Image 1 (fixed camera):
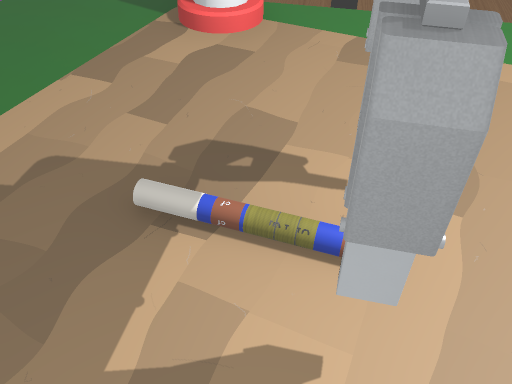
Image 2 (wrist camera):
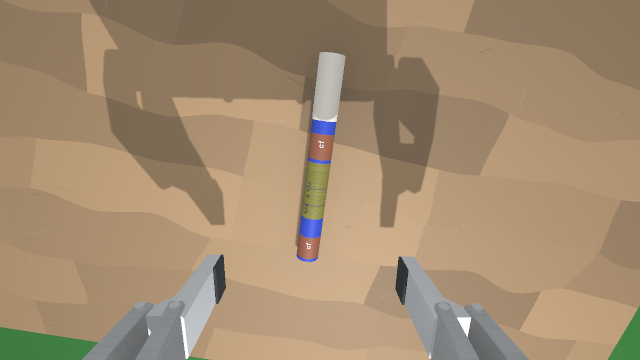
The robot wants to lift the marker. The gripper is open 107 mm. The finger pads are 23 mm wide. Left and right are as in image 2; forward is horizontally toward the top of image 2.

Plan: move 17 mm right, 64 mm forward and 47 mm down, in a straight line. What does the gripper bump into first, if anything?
The table
